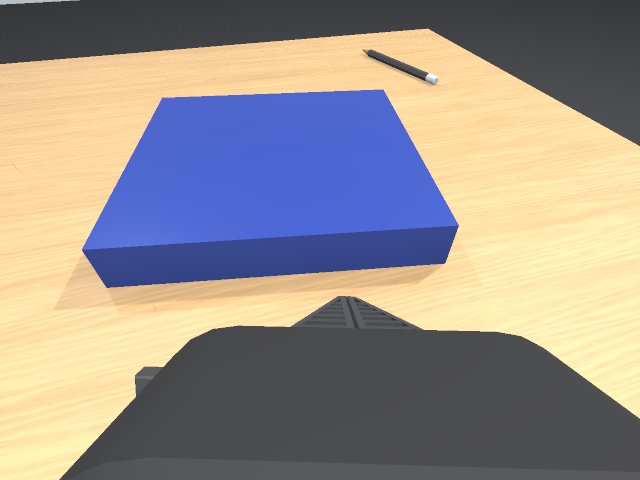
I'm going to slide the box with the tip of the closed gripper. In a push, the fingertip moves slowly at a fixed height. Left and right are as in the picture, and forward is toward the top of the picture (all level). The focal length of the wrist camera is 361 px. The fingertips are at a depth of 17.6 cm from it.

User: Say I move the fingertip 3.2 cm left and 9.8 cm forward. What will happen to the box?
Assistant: It slides along with almost no turn.

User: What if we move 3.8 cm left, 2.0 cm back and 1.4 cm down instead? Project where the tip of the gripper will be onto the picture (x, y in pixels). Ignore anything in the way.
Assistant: [267, 359]

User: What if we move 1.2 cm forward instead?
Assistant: [344, 288]

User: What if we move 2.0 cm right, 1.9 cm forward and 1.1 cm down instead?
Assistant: [380, 290]

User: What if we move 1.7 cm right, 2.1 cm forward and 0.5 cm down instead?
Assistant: [375, 280]

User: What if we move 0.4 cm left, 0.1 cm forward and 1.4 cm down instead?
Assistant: [336, 322]
